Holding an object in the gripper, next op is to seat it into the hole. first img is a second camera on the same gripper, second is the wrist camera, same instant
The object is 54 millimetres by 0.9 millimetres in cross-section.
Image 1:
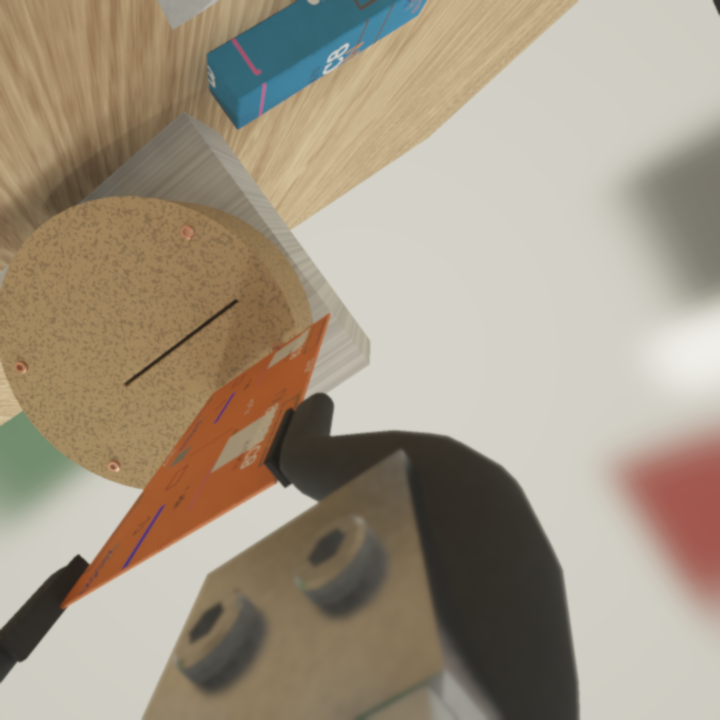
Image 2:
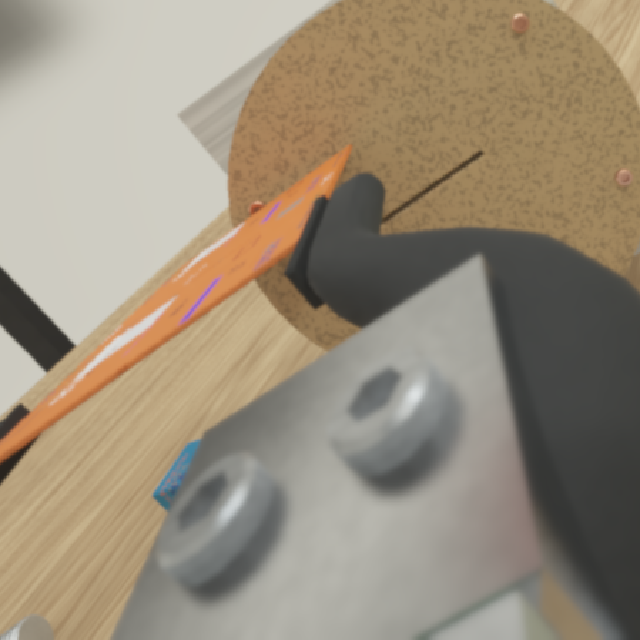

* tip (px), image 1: (269, 355)
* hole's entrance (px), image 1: (178, 343)
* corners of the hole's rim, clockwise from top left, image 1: (124, 382), (233, 300), (236, 303), (127, 385)
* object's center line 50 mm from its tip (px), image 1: (223, 436)
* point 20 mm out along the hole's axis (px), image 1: (152, 359)
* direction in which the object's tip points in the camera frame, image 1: [0.04, -0.40, 0.92]
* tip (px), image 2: (266, 207)
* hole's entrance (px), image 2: (396, 212)
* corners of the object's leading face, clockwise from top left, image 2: (184, 264), (346, 147), (348, 149), (186, 267)
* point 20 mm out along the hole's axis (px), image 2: (396, 243)
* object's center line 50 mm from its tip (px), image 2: (210, 271)
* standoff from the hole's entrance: 0.0036 m
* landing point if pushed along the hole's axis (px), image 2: (268, 202)
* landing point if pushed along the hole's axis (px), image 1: (271, 352)
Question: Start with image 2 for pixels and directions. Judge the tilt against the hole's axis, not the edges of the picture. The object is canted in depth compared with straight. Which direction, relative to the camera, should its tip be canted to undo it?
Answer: Toward the camera
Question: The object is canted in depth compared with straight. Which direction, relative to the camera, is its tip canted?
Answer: Away from the camera
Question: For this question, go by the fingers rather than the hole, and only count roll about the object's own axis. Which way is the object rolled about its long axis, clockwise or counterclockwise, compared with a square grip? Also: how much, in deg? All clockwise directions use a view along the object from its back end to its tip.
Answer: counterclockwise, 1 deg
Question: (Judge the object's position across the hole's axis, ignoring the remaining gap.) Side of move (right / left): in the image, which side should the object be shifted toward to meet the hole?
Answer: Right
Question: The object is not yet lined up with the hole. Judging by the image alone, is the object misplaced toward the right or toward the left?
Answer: Toward the left
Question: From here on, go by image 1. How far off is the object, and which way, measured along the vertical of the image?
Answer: 3.0 mm toward the bottom
